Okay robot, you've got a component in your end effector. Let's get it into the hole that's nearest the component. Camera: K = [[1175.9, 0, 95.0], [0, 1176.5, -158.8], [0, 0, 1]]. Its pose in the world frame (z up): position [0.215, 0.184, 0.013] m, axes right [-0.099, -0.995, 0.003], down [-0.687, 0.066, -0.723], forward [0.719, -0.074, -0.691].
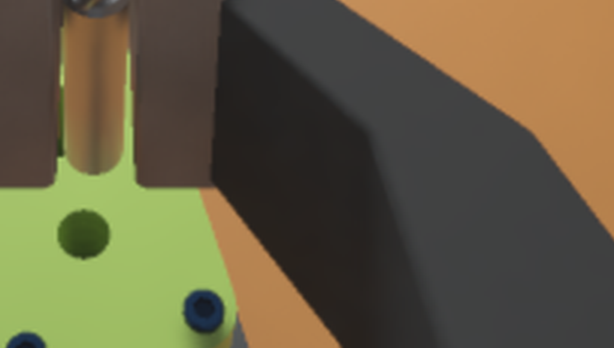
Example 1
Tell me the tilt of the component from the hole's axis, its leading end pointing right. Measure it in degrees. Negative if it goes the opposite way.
0
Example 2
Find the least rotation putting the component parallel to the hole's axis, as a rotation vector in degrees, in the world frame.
[0, 0, 0]
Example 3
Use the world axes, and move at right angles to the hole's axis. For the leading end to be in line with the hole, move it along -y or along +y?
+y
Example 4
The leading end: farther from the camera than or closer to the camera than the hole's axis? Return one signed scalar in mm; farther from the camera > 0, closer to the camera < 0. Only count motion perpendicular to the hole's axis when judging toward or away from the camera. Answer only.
-3
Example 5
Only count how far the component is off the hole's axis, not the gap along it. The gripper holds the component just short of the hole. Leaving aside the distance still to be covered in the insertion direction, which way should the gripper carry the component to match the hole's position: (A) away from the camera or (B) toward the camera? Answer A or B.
A
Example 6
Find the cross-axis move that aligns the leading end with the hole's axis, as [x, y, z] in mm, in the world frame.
[2.9, 1.3, 0.0]
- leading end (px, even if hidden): [93, 152]
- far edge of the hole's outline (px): [83, 209]
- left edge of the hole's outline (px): [56, 234]
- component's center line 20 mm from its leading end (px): [94, 67]
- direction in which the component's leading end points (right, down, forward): [-0.01, 0.72, 0.69]
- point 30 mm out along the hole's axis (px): [82, 127]
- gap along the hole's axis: 28 mm
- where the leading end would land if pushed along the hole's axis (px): [93, 250]
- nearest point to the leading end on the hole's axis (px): [82, 134]
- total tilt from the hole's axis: 0 degrees
